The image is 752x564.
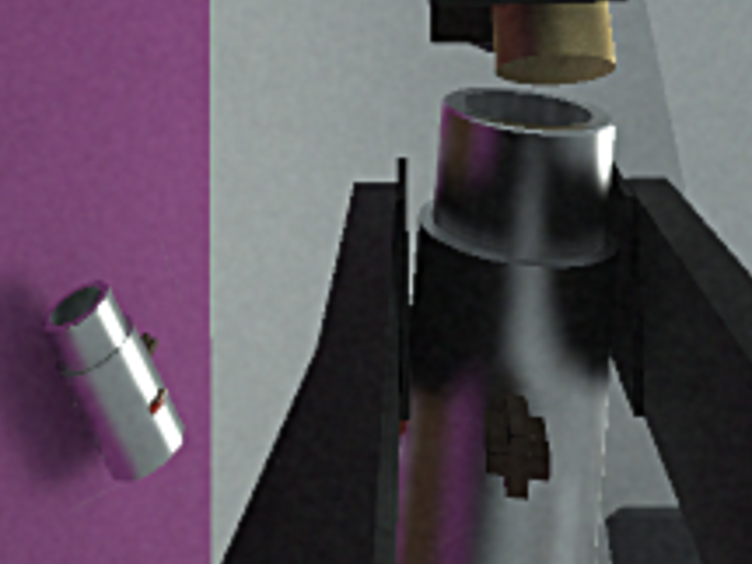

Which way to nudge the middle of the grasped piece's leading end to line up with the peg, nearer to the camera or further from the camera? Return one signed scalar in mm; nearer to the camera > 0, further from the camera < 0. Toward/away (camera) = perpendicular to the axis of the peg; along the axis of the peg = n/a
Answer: -1.6

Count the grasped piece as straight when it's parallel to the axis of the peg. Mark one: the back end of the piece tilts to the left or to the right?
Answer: left

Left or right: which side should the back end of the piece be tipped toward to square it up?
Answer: Right

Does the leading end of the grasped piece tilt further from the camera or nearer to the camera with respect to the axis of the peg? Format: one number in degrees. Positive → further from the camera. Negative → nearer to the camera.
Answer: -26

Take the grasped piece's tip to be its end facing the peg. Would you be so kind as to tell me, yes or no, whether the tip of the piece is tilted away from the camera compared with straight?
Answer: No
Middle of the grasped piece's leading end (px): (527, 107)
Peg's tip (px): (555, 70)
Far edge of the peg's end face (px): (555, 85)
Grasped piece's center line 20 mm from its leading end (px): (513, 285)
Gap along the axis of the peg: 4.5 mm
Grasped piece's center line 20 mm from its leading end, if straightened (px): (542, 302)
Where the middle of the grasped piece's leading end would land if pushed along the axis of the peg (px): (524, 68)
